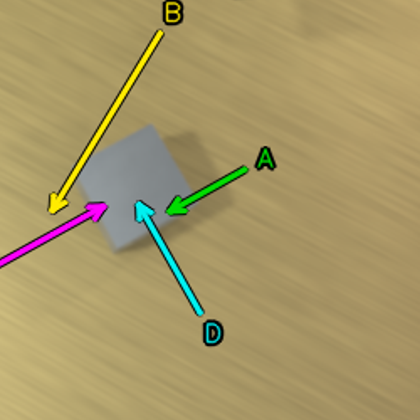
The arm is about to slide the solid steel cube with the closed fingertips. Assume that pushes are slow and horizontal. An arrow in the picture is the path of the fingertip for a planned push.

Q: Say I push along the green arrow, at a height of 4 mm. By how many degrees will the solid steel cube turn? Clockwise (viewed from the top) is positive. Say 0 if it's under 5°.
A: 26
